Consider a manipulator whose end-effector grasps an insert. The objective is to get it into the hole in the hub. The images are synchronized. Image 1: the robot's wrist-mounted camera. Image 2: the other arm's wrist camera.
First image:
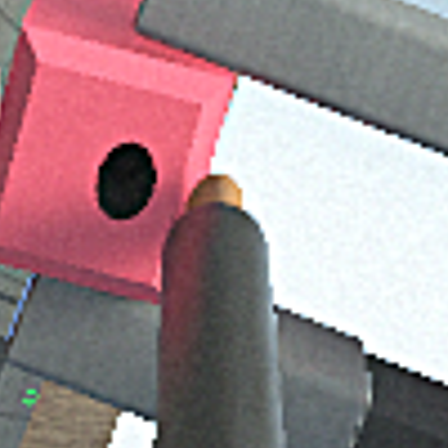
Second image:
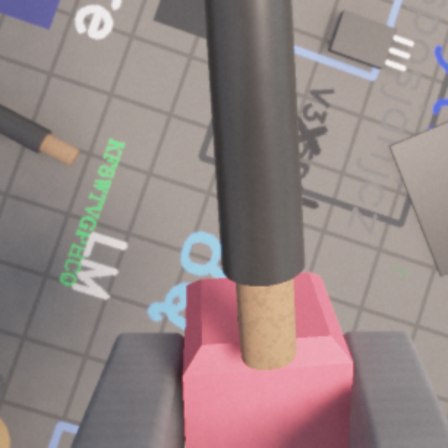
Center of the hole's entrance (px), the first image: (125, 181)
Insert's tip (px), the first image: (214, 207)
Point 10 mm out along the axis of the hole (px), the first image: (122, 215)
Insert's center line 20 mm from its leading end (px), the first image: (215, 298)
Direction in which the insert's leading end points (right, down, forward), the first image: [-0.01, -0.09, 1.00]
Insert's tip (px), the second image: (268, 356)
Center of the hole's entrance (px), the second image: (263, 316)
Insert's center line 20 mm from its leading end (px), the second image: (259, 202)
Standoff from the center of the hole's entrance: 0 mm
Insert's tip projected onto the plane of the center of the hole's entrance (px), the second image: (268, 358)
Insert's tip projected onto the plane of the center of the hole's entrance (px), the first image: (214, 206)
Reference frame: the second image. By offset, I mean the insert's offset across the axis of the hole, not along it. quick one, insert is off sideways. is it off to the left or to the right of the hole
to the right
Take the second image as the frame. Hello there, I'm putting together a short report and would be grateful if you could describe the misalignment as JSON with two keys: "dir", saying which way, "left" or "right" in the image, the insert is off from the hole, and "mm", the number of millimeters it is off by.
{"dir": "right", "mm": 1}
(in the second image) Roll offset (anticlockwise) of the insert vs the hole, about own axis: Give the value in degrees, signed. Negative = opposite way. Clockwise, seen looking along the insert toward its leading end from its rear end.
1
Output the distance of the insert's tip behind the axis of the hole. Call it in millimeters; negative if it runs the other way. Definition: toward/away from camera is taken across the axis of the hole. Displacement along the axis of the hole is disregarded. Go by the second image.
-8
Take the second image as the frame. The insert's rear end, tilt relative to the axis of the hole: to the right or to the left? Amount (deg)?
Left, 3°
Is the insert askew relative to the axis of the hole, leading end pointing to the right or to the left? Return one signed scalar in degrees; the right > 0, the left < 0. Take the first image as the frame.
1
